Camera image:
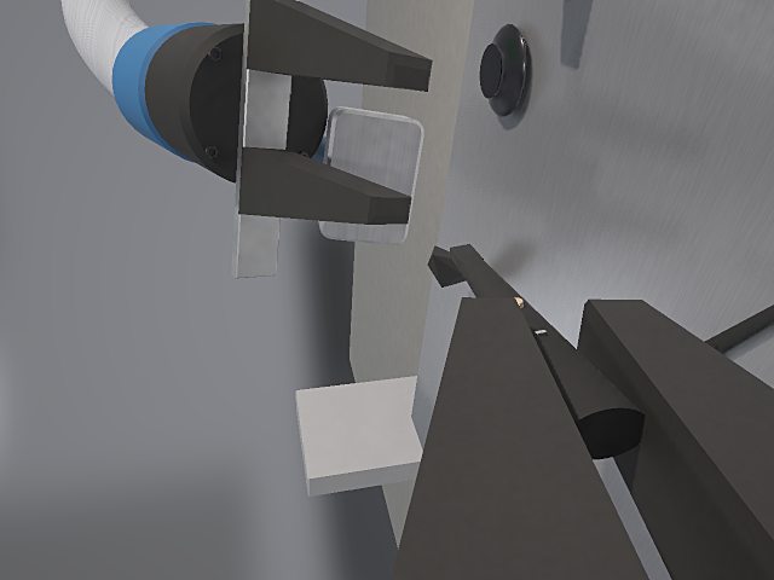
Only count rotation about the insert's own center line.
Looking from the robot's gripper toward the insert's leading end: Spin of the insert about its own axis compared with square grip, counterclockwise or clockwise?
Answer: Counterclockwise

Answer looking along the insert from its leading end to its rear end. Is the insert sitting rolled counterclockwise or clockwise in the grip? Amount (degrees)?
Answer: 10° clockwise

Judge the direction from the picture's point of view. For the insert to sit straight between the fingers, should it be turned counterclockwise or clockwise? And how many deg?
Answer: 10° clockwise

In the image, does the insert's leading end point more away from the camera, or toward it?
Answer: Away
